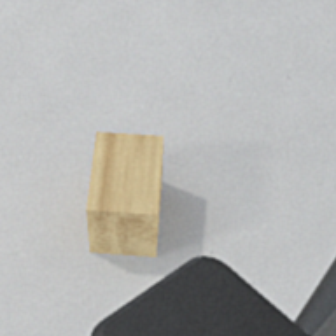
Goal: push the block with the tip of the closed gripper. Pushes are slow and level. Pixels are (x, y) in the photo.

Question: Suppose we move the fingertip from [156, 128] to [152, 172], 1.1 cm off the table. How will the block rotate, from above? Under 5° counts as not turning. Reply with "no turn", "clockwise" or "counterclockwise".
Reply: clockwise
